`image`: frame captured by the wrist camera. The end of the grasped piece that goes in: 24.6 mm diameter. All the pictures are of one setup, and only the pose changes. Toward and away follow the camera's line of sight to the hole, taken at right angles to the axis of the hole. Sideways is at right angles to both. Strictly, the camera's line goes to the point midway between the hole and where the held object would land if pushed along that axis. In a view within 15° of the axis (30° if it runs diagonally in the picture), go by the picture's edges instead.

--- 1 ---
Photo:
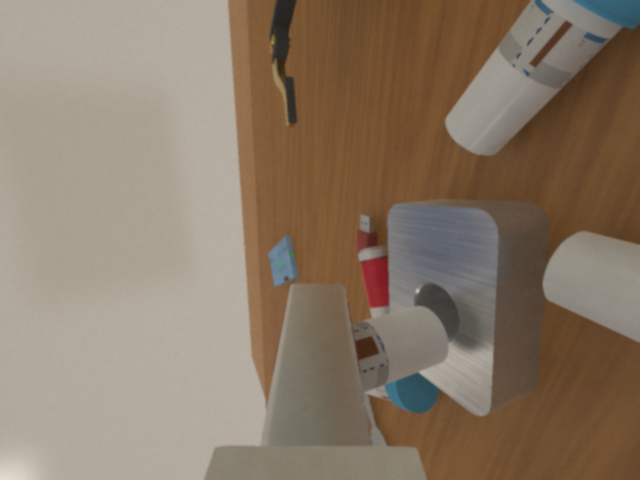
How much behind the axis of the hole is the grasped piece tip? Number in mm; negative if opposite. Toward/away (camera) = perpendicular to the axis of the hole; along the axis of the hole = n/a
-1
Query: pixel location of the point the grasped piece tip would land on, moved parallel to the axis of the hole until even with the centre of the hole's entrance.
[443, 329]

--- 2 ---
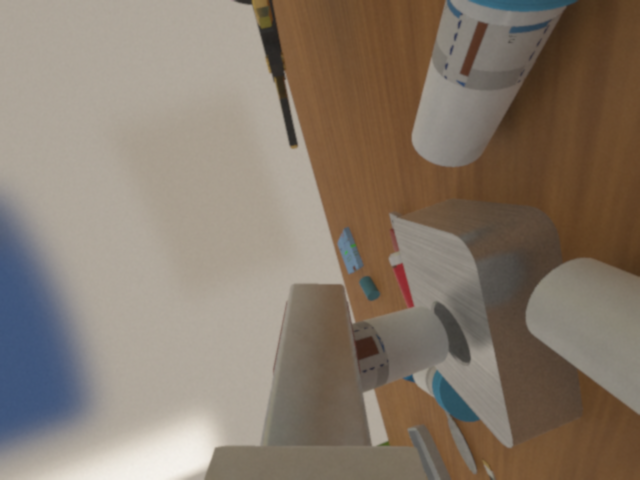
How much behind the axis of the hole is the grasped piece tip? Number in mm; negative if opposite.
3
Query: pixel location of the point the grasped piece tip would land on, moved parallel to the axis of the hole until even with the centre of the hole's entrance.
[443, 327]

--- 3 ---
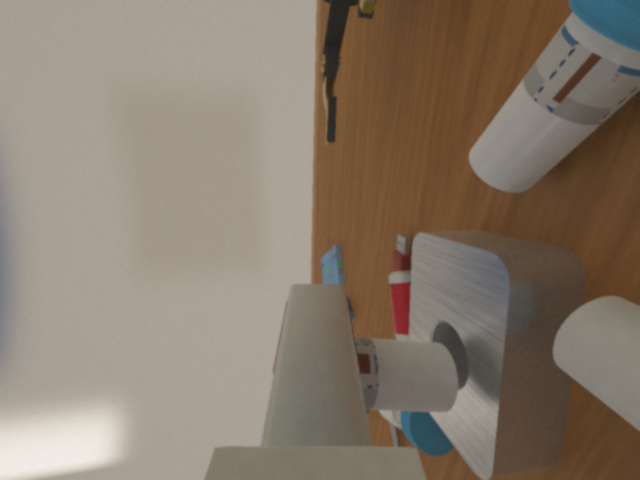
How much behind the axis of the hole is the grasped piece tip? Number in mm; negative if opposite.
-6
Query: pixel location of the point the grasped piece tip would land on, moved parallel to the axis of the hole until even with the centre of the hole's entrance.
[460, 373]

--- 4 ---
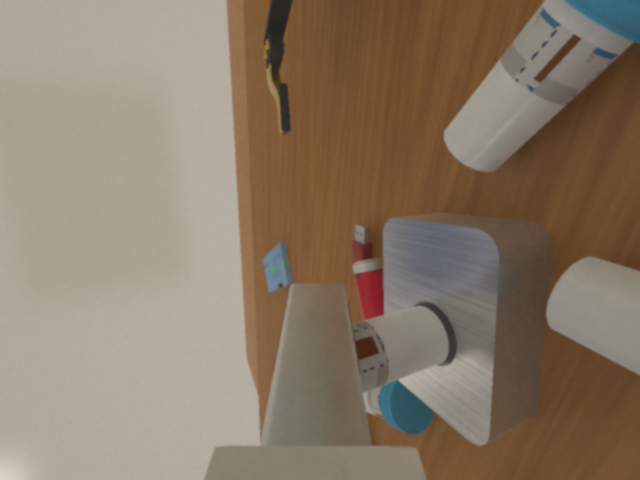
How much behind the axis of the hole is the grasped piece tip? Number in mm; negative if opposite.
0
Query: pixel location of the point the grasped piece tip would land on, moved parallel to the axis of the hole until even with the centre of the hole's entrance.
[431, 333]

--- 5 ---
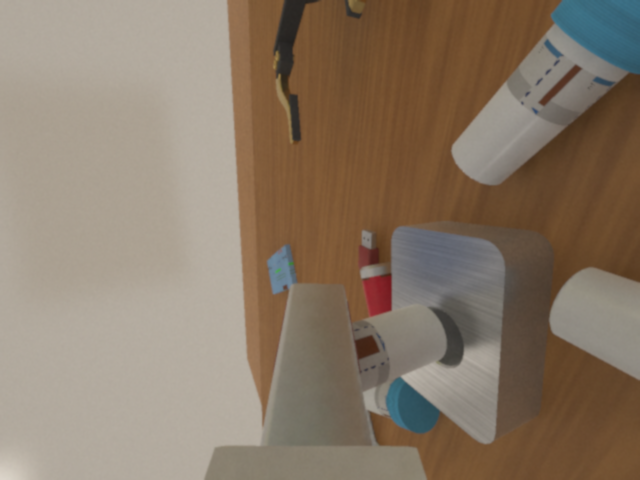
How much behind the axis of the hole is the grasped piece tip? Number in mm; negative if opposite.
-4
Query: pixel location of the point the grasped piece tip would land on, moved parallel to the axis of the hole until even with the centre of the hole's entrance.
[440, 326]

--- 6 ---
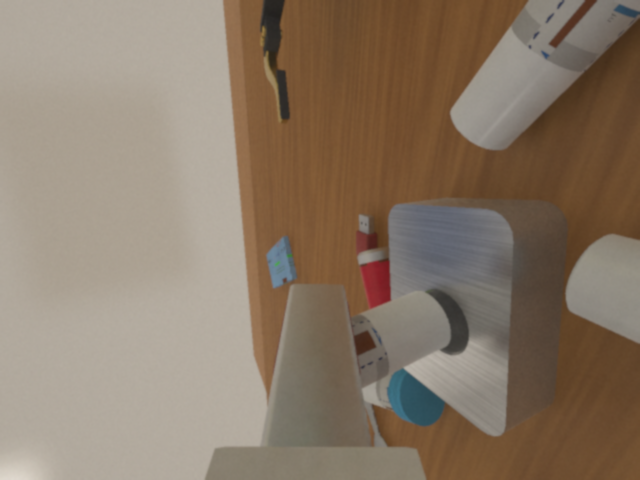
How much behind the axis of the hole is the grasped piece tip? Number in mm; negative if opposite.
1
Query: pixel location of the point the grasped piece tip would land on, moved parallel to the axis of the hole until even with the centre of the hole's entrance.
[436, 315]

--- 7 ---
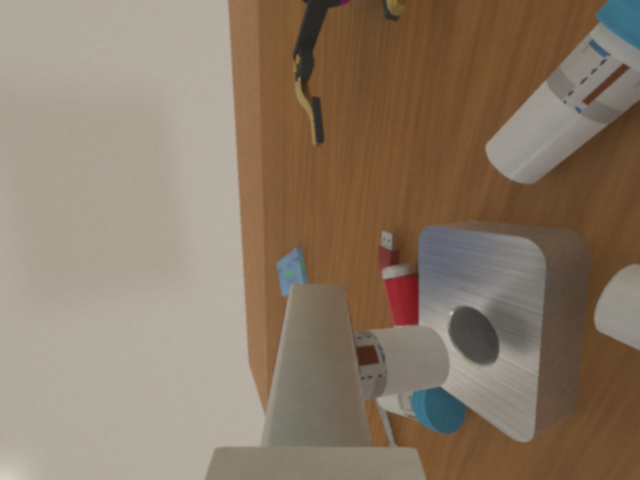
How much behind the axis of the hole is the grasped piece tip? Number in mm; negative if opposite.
2
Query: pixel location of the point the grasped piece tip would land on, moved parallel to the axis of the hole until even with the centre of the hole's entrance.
[470, 340]

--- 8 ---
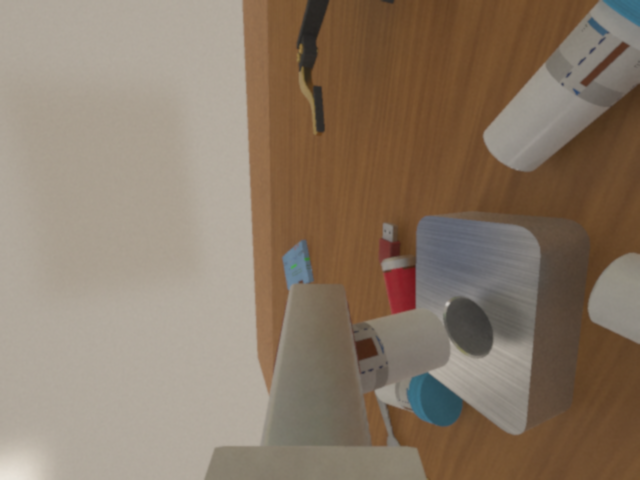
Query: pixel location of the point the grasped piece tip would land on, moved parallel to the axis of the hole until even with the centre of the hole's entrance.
[465, 326]
